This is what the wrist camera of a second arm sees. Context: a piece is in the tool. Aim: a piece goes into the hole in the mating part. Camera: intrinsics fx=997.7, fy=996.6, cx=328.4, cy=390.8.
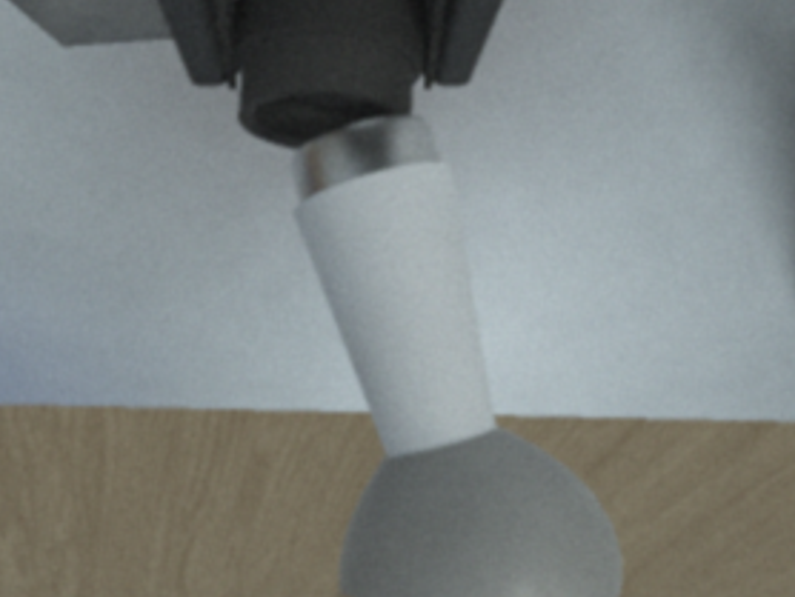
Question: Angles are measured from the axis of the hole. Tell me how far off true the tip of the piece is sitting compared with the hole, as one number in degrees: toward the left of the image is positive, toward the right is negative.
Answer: 19°
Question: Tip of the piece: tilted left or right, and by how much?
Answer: Left by 19°
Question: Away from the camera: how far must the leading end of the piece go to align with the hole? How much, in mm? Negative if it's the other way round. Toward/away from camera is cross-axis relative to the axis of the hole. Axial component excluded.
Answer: 9.6
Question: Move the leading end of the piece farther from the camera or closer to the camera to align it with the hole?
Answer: farther
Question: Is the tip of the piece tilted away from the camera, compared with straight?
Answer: No
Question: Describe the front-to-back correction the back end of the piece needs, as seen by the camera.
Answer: Leaning toward the camera
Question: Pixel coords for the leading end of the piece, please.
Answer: (358, 142)
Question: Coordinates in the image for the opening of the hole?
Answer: (324, 125)
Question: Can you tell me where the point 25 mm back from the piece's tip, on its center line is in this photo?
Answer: (401, 297)
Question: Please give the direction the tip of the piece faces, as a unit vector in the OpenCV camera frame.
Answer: [-0.26, -0.96, 0.01]
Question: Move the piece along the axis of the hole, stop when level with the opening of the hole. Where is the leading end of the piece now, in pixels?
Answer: (360, 105)
